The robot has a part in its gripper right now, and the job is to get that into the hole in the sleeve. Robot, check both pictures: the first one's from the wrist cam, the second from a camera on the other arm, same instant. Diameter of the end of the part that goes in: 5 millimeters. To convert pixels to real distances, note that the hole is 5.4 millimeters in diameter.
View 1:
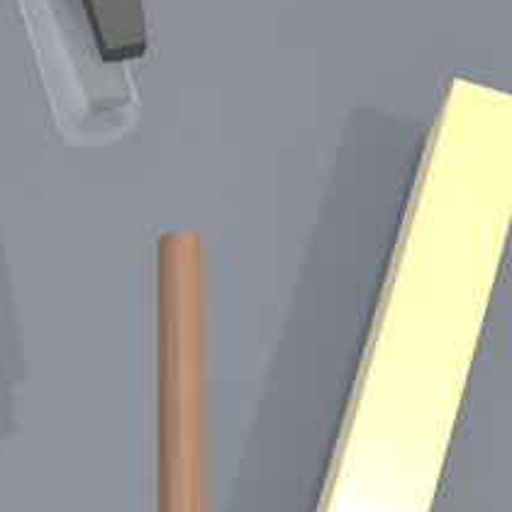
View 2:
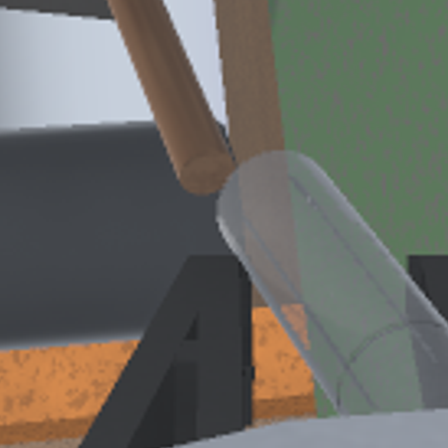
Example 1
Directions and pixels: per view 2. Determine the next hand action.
Tilt the part's tail end 16 degrees down in the image, pivoting on its leading end. Move the part 0.9 mm right and 4.2 mm up in the image. Then push it straight in.
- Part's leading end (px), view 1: x=180, y=242
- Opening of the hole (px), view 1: x=101, y=123
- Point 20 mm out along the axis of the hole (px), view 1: x=150, y=278
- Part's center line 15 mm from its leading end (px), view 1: x=181, y=369
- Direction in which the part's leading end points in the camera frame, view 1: [0.01, -0.95, 0.31]
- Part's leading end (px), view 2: x=207, y=172
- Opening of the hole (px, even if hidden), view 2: x=274, y=205
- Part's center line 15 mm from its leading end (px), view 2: x=164, y=71
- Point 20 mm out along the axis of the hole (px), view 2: x=208, y=114
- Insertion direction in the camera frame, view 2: [0.26, 0.36, -0.89]
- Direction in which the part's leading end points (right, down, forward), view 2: [0.26, 0.60, -0.75]
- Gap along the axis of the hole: 17.1 mm
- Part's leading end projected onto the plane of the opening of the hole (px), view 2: x=263, y=255
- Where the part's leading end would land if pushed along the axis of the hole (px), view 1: x=137, y=110

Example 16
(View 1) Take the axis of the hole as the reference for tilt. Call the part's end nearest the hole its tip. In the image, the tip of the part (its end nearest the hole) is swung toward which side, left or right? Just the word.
right

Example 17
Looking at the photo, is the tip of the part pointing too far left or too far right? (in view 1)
It's pointing too far right.
